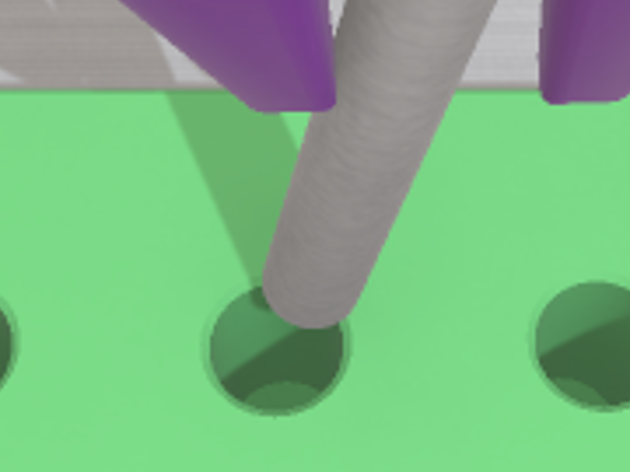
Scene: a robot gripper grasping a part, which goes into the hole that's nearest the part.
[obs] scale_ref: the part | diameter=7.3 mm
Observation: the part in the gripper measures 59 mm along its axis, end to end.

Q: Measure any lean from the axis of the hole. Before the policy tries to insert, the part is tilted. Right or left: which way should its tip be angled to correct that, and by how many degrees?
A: Right, 9 degrees
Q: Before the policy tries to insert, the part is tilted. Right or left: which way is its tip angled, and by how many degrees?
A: Left, 9 degrees
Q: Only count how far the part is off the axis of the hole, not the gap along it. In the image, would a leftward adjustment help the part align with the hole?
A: Yes
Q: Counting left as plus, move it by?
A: 3 mm
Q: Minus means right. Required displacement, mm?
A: 3 mm
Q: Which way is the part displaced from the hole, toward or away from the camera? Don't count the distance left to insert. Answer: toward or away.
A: away
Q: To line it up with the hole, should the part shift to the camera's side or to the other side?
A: the camera's side
